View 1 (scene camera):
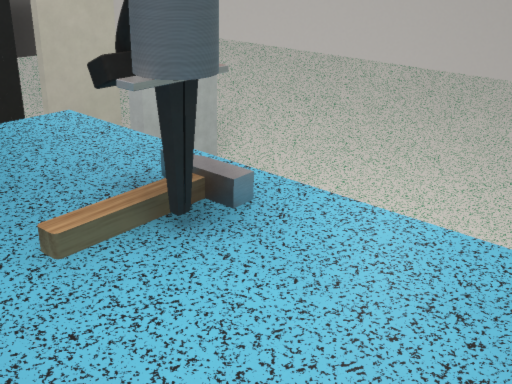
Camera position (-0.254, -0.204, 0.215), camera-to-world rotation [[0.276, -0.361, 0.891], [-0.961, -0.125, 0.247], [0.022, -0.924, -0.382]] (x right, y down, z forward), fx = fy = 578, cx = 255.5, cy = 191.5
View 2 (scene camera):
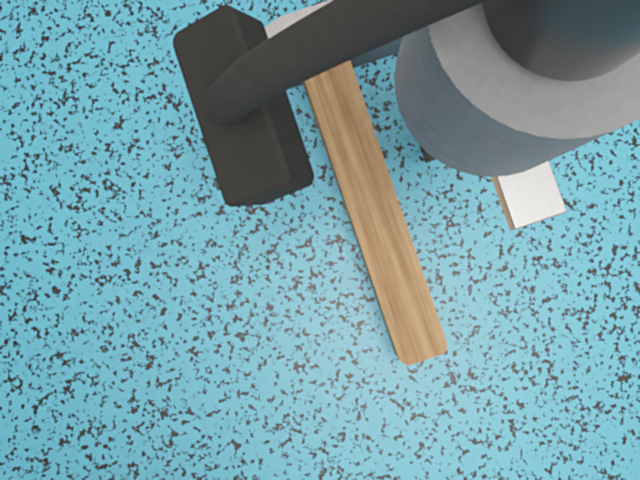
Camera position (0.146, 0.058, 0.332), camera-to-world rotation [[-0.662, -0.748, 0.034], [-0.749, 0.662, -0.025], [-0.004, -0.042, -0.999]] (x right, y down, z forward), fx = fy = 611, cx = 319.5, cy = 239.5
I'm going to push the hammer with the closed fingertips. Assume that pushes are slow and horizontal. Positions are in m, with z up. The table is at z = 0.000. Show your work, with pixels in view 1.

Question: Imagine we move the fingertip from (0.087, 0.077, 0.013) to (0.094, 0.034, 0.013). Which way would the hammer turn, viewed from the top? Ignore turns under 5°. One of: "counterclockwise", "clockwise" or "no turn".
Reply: Center of mass: (202, 180)
Path: (24, 228) to (78, 232)
Looking along the push, its line passes 0.123 m right of the center of mass.
Pushing on the right turns it counterclockwise.
Answer: counterclockwise
